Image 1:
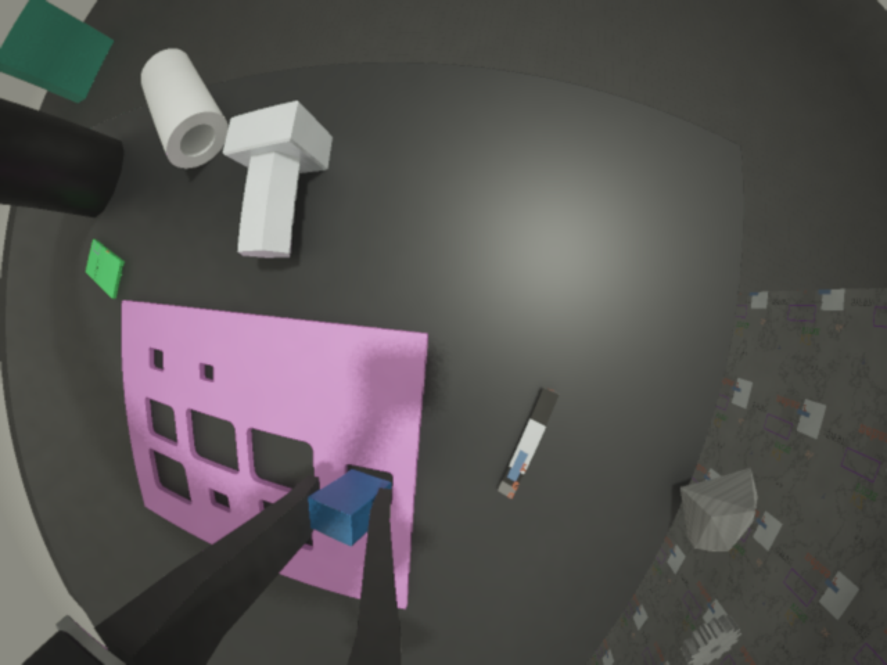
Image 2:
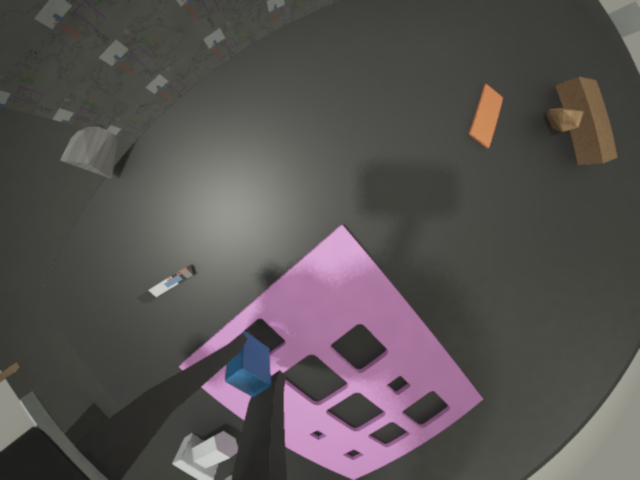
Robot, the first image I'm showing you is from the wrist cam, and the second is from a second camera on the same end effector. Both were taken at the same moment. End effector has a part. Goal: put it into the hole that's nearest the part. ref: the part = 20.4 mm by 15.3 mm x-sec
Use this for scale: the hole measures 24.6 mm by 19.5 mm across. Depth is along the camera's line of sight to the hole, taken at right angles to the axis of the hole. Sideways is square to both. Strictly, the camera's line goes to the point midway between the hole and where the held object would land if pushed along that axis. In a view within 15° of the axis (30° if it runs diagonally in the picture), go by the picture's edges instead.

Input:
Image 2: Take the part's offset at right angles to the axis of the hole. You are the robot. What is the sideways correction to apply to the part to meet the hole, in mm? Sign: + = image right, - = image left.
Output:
+6.6 mm

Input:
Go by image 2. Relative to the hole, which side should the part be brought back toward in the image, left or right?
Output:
Right

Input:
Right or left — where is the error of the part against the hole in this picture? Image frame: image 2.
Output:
Left

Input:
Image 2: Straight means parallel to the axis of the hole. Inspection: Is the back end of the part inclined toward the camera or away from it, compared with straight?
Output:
The back end is inclined 6° away from the camera.

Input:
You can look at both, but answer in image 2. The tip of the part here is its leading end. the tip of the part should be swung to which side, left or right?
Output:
right

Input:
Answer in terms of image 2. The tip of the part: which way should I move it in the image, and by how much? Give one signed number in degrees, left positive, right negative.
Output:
-12°
